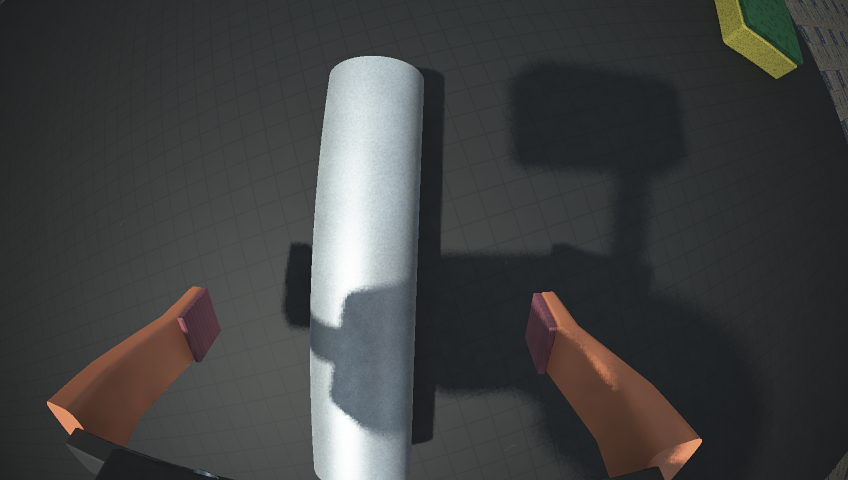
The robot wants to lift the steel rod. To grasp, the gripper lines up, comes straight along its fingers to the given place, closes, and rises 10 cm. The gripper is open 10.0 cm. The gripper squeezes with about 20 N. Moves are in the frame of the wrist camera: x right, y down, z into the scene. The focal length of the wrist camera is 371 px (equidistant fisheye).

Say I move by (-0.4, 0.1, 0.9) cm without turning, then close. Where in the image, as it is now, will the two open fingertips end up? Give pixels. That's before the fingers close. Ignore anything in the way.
(218, 306) and (510, 312)

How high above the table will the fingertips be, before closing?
4.0 cm

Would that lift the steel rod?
No

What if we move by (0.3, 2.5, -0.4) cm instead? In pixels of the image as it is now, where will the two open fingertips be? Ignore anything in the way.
(224, 384) and (536, 394)

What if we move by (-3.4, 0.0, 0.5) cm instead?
(151, 300) and (417, 314)

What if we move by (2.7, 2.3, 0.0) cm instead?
(292, 383) and (599, 378)

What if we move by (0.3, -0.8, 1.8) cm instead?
(245, 279) and (523, 281)

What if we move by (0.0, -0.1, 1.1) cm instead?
(230, 300) and (519, 305)

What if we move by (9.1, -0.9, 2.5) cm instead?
(486, 279) and (699, 272)

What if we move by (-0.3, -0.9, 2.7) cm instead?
(243, 274) and (502, 277)
